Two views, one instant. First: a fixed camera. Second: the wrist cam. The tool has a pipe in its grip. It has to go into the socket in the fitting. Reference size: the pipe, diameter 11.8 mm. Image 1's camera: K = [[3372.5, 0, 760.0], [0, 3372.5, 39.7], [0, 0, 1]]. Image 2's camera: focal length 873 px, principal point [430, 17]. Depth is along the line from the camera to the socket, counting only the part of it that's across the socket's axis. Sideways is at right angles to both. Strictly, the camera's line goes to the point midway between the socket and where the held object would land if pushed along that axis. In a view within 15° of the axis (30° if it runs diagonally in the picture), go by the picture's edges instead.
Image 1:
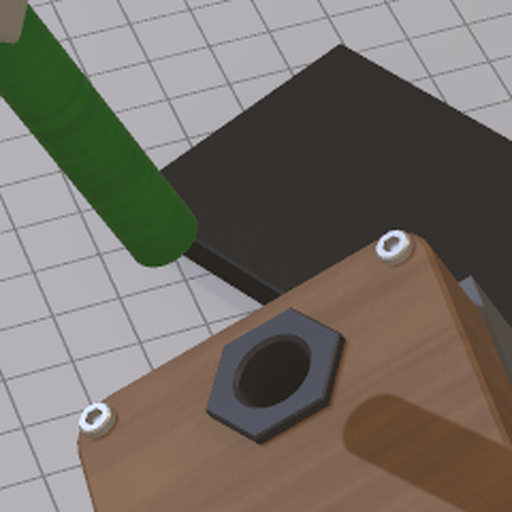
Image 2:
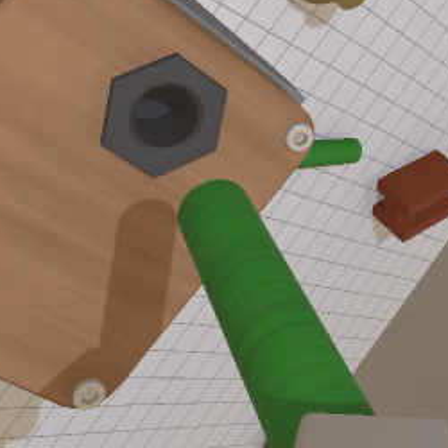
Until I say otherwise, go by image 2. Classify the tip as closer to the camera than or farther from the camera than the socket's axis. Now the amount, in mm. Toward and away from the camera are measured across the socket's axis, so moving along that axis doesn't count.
farther, 2 mm
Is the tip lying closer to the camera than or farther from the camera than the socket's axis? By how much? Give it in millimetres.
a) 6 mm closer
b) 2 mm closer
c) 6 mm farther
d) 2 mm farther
d
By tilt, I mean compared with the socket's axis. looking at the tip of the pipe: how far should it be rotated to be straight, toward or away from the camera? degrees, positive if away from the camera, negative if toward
+3°
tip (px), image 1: [164, 237]
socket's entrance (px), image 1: [272, 371]
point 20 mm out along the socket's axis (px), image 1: [215, 305]
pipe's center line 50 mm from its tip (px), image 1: [14, 49]
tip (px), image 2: [214, 211]
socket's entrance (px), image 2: [166, 118]
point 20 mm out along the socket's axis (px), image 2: [187, 154]
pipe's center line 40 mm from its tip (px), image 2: [289, 364]
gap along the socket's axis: 40 mm
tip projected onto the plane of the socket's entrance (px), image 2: [168, 127]
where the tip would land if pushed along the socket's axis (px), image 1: [281, 372]
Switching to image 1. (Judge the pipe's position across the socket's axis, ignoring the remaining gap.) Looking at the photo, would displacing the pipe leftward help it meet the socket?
Yes
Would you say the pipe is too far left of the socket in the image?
No
